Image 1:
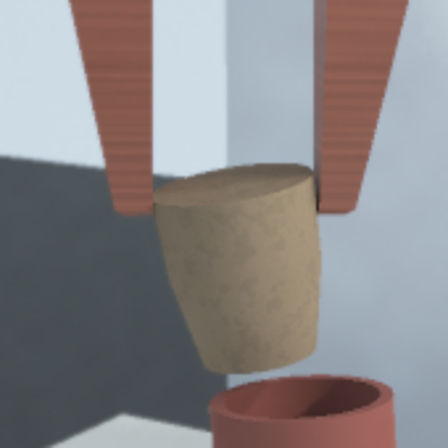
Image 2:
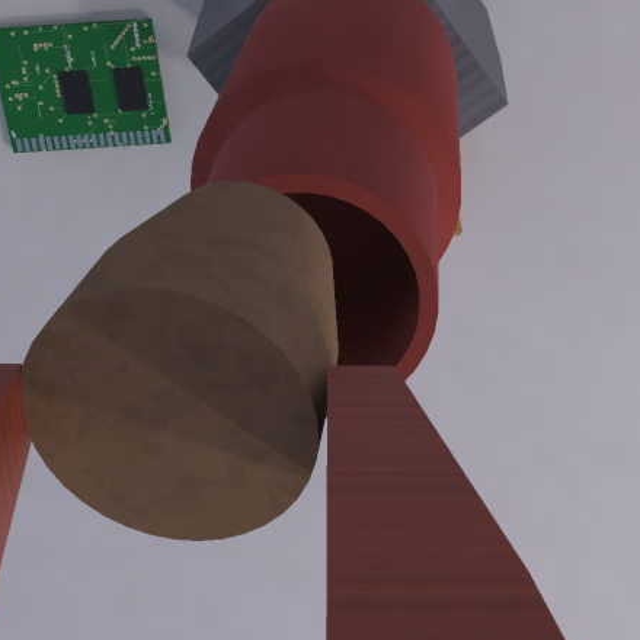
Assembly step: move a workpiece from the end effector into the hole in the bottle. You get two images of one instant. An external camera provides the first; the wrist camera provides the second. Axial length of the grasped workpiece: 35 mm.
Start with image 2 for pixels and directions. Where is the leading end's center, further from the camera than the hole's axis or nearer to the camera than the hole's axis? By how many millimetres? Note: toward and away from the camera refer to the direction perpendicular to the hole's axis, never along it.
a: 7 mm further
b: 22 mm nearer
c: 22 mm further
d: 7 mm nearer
d
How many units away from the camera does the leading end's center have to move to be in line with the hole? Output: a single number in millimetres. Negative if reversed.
7
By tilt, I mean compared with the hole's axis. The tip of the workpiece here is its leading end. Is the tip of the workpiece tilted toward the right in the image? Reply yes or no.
yes
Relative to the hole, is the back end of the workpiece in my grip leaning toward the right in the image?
No
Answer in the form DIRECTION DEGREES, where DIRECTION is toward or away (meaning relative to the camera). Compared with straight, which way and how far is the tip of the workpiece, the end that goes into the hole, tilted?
toward 6
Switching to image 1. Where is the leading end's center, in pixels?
[260, 354]
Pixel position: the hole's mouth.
[301, 397]
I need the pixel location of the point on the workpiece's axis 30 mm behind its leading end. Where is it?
[236, 210]
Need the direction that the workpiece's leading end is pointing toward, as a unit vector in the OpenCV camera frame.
[0.14, 0.95, 0.27]
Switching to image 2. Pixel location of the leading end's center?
[243, 264]
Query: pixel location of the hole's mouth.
[304, 302]
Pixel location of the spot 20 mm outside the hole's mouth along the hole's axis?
[290, 372]
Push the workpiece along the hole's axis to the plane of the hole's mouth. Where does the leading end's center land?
[250, 241]
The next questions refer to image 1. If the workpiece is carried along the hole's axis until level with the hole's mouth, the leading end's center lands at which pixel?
[262, 389]
